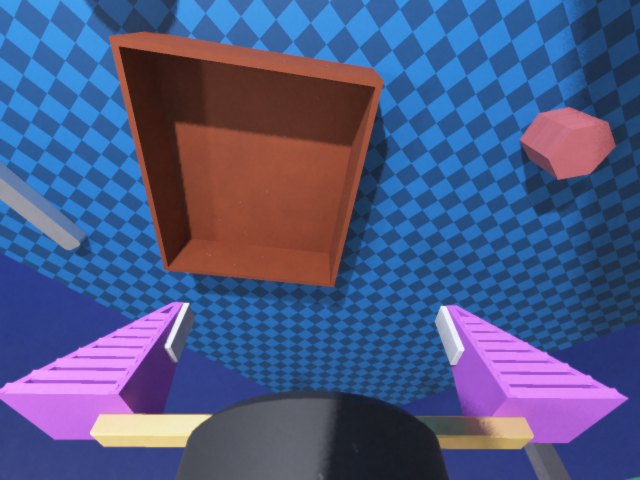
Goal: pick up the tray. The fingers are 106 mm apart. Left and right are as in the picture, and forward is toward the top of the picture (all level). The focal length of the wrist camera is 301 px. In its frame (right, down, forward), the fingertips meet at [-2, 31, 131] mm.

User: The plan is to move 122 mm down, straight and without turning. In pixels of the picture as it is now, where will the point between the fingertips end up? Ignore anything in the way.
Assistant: [317, 182]

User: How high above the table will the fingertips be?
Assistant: 35 mm

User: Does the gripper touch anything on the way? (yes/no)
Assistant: no
